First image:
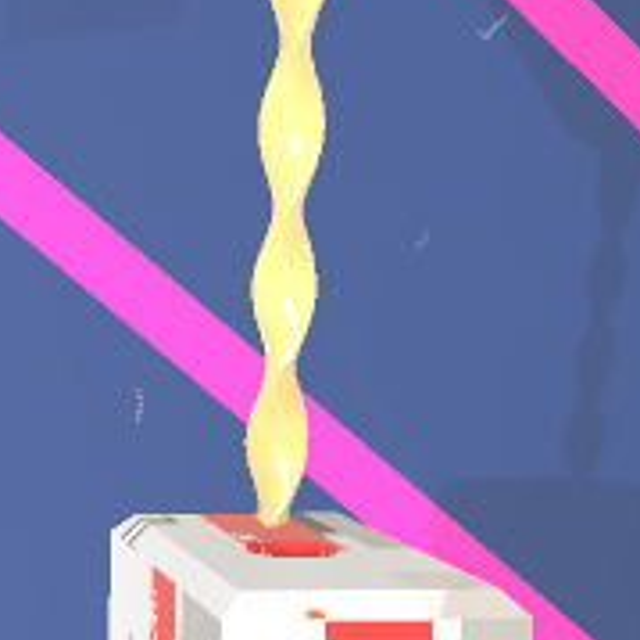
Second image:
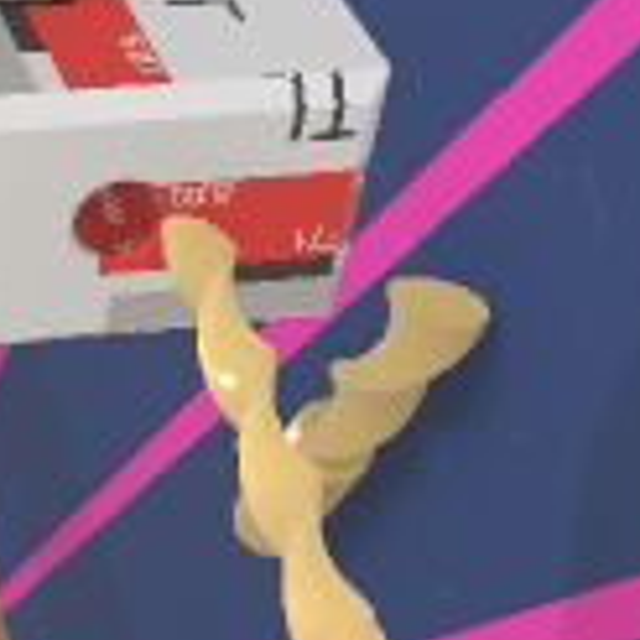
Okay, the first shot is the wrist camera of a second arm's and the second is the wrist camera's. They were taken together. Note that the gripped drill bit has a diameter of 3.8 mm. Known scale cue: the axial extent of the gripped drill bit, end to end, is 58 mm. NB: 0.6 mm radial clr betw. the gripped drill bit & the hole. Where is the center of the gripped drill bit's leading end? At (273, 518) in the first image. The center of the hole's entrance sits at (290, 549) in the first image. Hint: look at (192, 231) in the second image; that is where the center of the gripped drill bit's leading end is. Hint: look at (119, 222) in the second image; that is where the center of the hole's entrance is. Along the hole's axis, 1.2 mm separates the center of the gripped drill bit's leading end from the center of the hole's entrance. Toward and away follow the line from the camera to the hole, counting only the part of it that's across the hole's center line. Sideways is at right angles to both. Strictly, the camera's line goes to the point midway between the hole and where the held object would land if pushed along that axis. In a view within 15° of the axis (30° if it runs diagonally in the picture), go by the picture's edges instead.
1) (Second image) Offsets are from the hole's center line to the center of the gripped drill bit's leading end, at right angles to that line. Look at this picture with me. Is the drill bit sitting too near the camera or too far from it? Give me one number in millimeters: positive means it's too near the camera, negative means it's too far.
-2.0 mm
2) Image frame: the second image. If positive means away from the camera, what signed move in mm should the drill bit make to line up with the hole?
-2.0 mm
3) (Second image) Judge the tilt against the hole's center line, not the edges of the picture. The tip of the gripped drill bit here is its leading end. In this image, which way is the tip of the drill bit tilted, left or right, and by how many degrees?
Right, 5.3 degrees
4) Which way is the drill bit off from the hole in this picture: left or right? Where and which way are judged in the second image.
right
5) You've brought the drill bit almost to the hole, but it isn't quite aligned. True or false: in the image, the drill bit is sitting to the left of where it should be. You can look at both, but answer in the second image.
False
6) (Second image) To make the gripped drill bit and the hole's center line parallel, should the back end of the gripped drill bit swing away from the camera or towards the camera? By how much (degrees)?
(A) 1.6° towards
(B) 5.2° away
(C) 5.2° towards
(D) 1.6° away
B
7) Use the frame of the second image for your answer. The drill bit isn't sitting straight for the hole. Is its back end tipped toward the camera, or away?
Toward
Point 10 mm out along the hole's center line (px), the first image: (297, 383)
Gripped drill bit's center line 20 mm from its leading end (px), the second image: (276, 467)
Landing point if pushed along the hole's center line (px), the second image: (185, 218)
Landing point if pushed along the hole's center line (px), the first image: (272, 537)
